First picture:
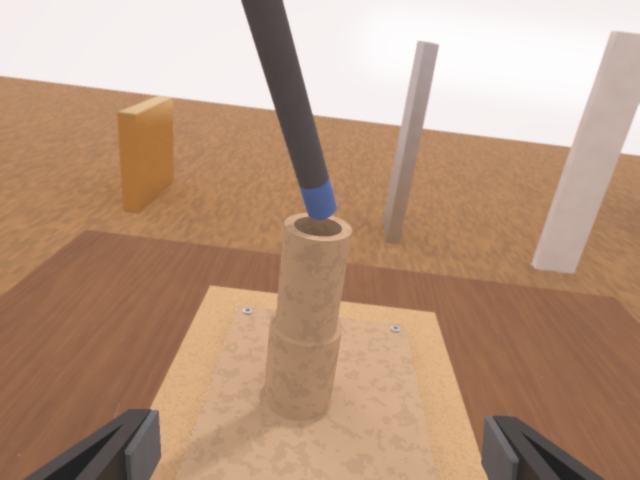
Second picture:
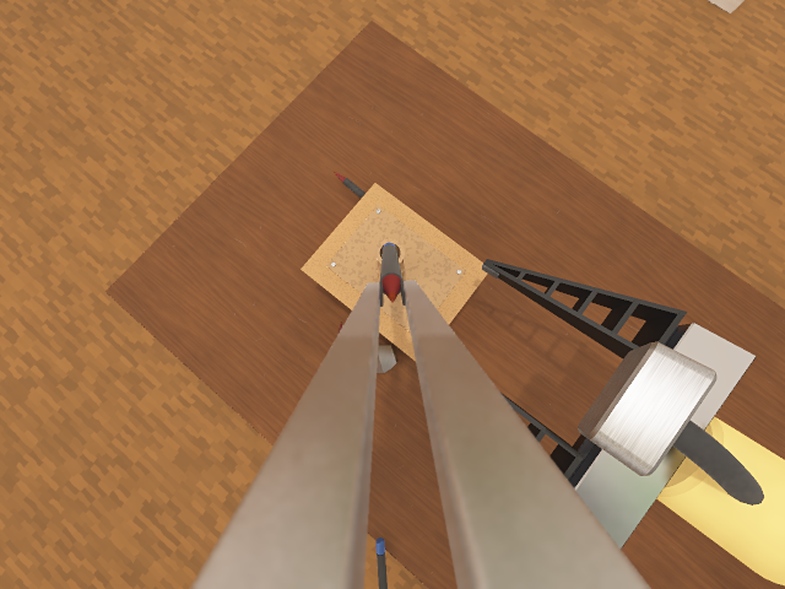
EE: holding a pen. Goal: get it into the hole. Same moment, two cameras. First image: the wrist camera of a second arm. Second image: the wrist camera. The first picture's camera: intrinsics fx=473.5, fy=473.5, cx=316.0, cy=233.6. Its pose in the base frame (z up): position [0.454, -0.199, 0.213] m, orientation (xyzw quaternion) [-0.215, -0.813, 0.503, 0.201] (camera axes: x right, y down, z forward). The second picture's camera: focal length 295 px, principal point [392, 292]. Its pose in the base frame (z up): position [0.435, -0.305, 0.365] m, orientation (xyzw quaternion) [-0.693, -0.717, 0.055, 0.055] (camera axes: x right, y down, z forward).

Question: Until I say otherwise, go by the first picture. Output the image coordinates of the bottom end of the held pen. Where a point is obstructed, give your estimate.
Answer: [322, 212]
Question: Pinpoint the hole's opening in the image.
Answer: [318, 226]
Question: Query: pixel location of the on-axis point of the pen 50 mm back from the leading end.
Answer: [278, 56]
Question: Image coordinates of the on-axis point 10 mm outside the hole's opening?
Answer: [321, 196]
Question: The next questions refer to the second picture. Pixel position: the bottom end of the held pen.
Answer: [389, 248]
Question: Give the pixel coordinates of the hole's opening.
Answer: [390, 252]
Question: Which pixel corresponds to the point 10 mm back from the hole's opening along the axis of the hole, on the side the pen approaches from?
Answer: [390, 248]
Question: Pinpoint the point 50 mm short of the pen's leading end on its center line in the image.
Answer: [390, 260]
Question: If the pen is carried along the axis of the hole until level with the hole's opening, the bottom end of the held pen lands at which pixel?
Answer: [389, 250]
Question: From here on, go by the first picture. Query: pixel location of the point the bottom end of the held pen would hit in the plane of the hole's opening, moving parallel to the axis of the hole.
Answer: [321, 224]
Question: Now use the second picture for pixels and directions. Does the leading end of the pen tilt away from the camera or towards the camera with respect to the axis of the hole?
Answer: away
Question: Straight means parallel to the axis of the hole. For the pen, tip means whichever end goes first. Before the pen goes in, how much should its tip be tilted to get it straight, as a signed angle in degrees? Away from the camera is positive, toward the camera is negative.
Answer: -25°
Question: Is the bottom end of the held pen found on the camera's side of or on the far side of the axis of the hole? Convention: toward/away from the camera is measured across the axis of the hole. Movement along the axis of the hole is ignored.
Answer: far side
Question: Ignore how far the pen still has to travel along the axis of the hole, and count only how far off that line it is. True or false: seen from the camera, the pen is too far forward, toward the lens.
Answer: False
